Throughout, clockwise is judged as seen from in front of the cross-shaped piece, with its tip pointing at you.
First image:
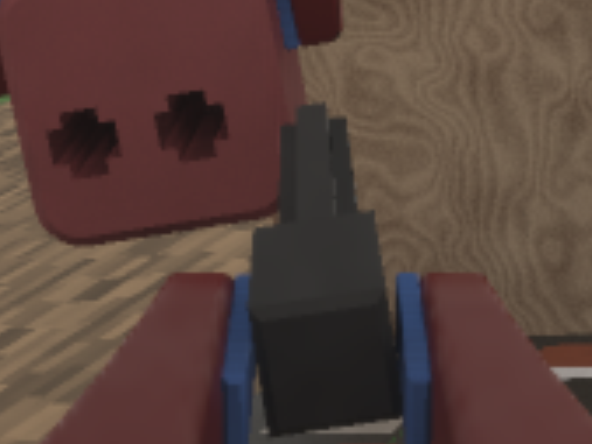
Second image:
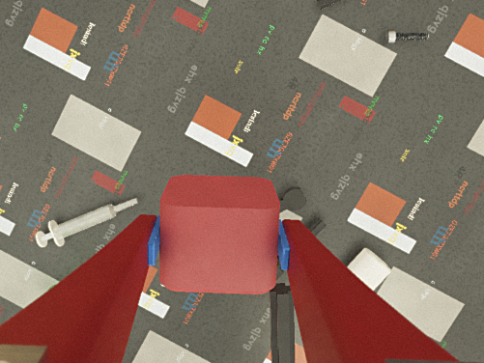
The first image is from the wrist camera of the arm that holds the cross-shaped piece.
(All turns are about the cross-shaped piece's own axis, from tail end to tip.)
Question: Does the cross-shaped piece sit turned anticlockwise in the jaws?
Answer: no
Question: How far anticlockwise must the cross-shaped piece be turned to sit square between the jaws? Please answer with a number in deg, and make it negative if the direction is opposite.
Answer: 8
